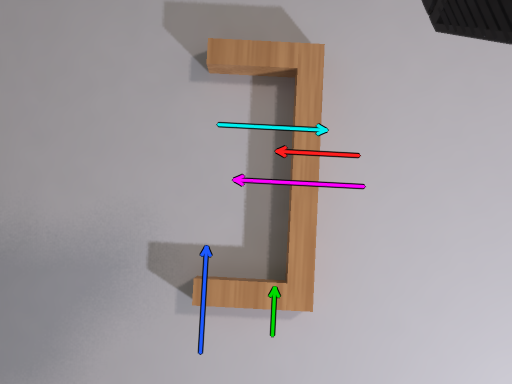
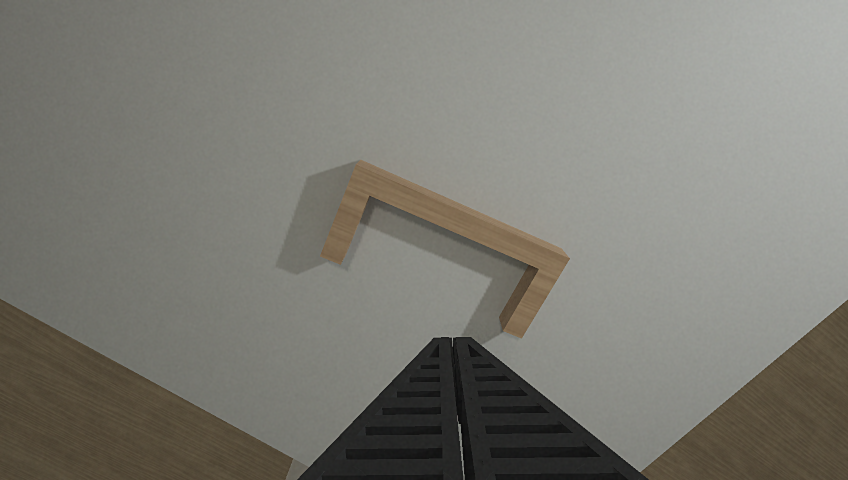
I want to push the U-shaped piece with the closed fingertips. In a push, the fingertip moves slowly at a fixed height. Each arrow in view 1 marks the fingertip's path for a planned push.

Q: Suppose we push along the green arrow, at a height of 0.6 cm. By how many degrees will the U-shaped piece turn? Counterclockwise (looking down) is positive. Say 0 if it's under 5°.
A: 0
